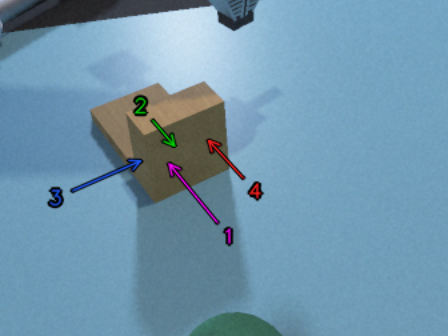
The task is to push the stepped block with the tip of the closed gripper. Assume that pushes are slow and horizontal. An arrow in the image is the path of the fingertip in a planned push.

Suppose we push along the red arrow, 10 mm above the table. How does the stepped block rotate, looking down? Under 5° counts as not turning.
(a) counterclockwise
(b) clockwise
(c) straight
a
